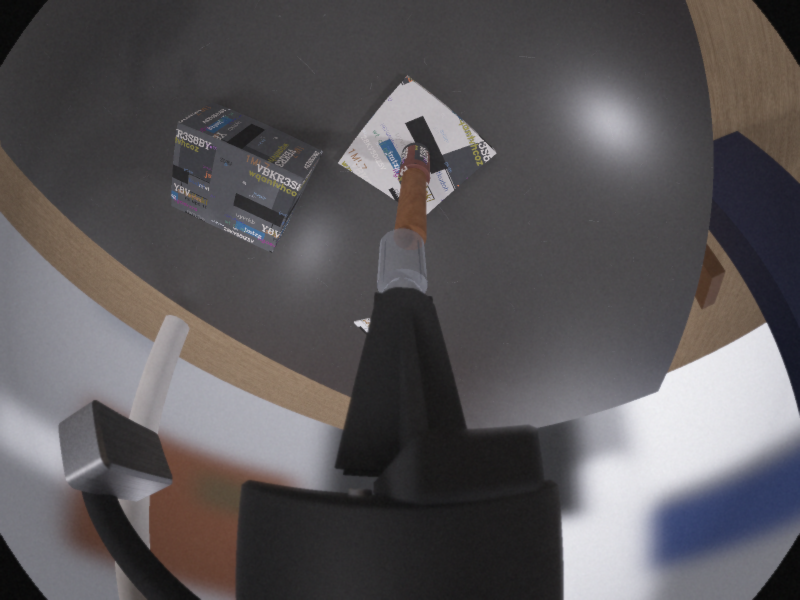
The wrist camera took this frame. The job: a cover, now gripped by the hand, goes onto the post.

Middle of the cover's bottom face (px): (402, 245)
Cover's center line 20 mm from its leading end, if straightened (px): (398, 279)
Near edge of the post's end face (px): (411, 225)
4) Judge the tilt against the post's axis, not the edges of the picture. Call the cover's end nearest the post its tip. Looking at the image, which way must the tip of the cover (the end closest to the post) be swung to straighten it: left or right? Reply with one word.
right
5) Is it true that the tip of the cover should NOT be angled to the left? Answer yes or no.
yes
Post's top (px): (409, 238)
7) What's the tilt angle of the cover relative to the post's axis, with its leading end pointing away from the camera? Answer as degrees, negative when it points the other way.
0
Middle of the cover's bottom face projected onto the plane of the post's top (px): (402, 237)
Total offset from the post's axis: 3.2 mm
